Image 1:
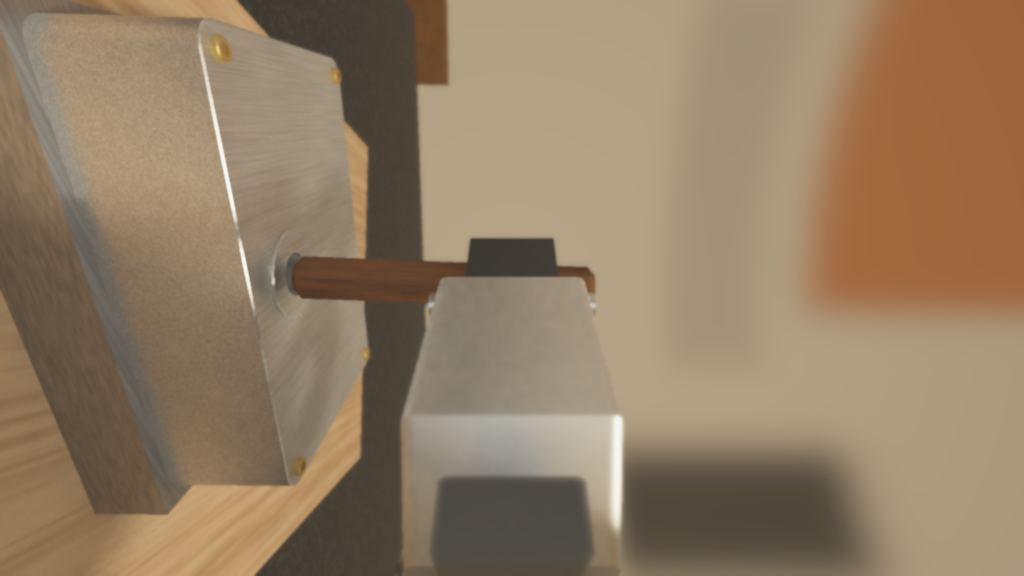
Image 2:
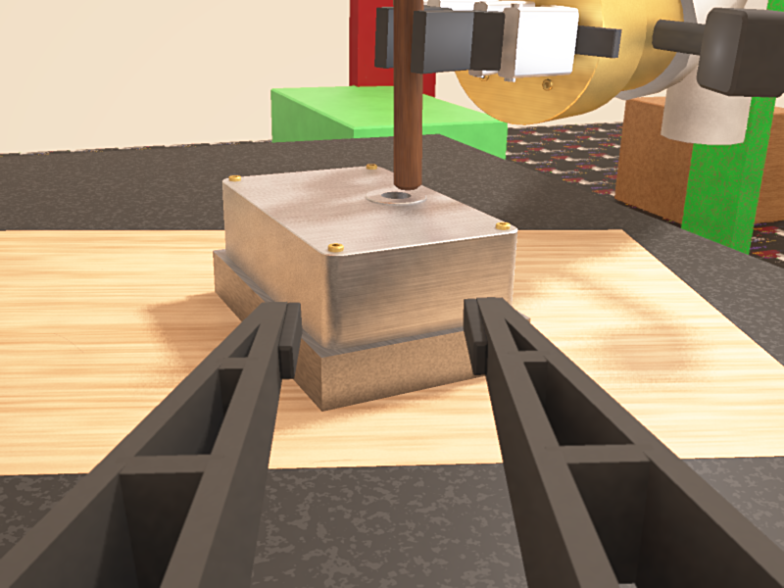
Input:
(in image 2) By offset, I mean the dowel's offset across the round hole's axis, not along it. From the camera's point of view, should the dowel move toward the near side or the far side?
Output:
Toward the near side.

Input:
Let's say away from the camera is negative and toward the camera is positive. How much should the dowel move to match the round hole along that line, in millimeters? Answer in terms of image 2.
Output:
+1.5 mm

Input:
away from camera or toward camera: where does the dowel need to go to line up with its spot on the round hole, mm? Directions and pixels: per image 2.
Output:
toward camera, 1.5 mm

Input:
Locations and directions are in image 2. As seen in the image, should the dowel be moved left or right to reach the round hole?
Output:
Left

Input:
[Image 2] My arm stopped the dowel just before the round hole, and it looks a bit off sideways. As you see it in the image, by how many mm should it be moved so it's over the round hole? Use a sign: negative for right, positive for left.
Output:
+4.6 mm
